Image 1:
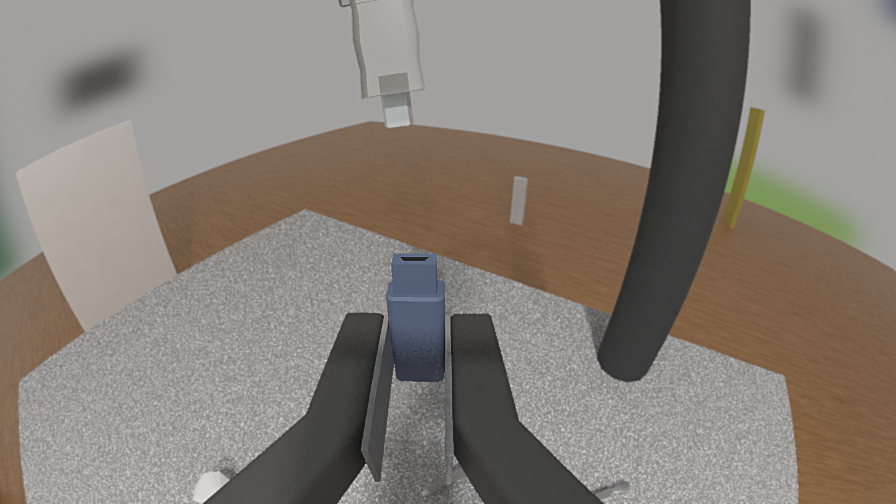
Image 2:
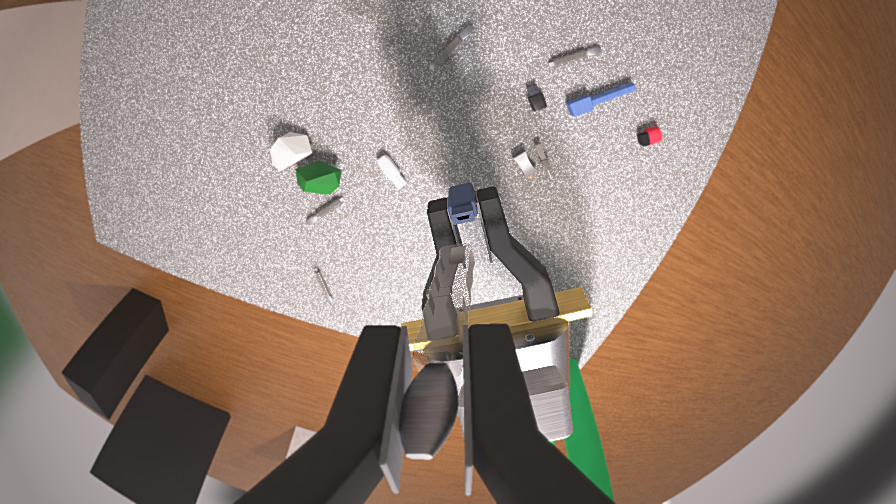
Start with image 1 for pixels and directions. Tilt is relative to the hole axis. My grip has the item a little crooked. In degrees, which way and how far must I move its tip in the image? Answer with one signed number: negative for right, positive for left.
6°

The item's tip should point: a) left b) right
a

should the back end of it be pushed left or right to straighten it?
right

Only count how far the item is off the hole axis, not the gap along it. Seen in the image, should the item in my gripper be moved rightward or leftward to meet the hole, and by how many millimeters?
Rightward, 1.6 mm

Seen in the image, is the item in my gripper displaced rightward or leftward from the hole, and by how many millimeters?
Leftward, 1.6 mm

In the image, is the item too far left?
Yes

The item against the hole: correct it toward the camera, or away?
toward the camera

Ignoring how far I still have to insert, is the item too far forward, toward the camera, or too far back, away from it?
It's too far back.

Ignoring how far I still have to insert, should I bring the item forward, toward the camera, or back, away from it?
I should bring it forward.
